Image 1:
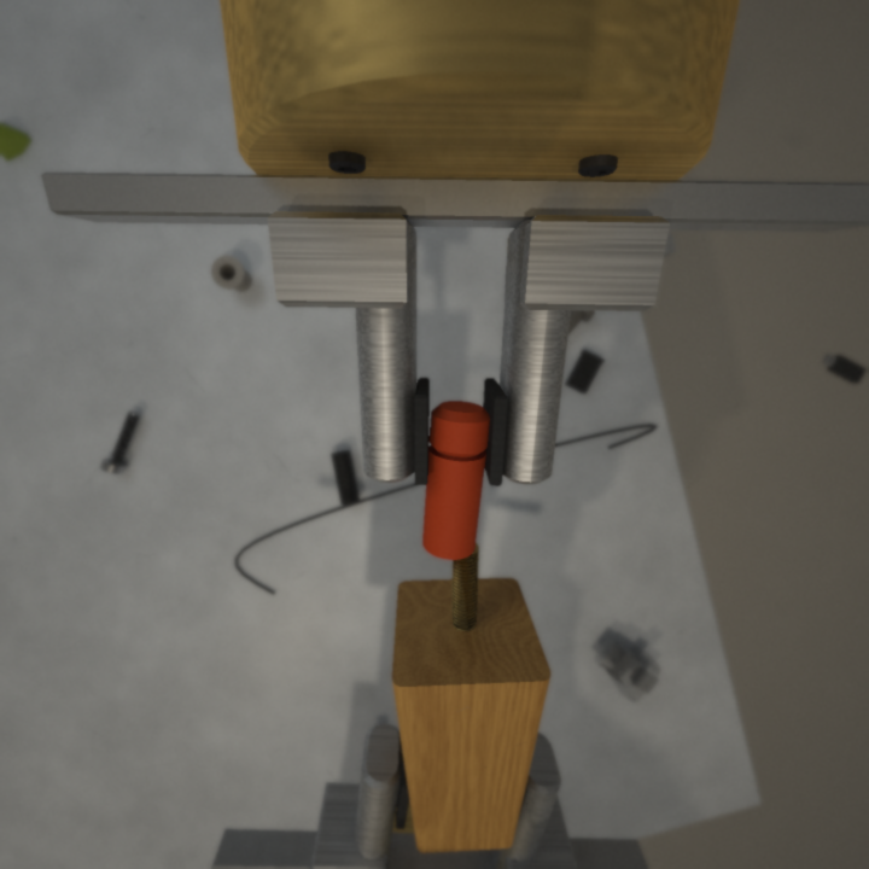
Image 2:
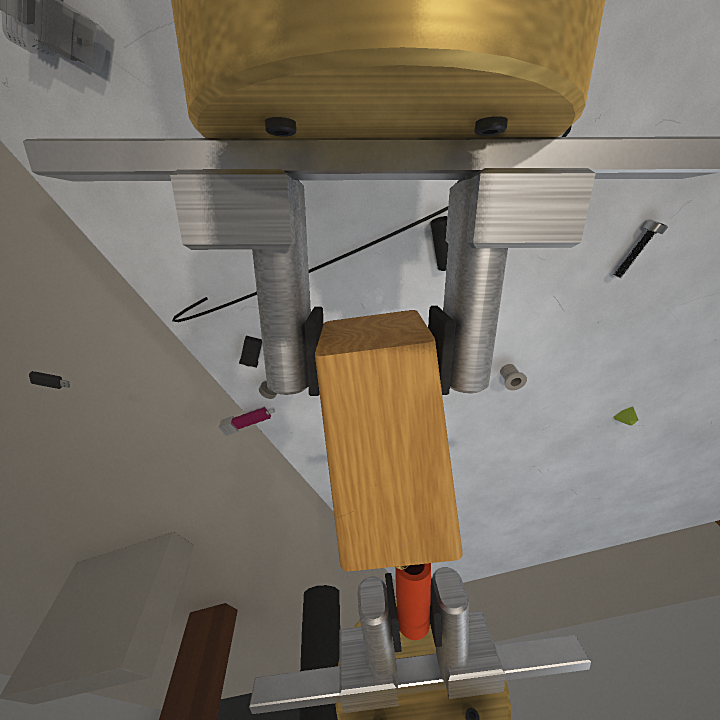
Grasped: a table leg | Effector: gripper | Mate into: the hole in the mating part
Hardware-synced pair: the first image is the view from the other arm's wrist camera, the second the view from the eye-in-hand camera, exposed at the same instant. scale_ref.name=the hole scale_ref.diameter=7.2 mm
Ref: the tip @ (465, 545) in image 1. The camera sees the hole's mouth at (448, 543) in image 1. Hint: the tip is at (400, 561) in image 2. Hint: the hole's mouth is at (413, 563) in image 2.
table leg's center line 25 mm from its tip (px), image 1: (464, 637)
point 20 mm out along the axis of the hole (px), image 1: (441, 616)
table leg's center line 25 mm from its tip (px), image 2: (393, 504)
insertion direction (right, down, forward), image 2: [0.06, 0.93, 0.37]
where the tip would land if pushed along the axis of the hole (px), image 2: (401, 563)
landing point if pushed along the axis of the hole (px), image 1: (466, 542)

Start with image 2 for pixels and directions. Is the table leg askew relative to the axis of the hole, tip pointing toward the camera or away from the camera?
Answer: away

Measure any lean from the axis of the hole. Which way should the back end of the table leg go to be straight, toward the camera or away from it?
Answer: Away from the camera, by 2°.

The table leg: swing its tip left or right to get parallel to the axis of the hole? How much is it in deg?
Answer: left, 4 degrees

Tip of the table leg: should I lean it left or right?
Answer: Left.

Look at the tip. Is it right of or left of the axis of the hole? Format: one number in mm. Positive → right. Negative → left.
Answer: -3.9

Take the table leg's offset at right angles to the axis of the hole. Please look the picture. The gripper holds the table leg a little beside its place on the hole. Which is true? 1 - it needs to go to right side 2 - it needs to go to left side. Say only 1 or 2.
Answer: 1

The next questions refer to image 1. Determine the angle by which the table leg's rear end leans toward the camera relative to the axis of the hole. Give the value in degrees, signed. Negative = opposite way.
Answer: 1
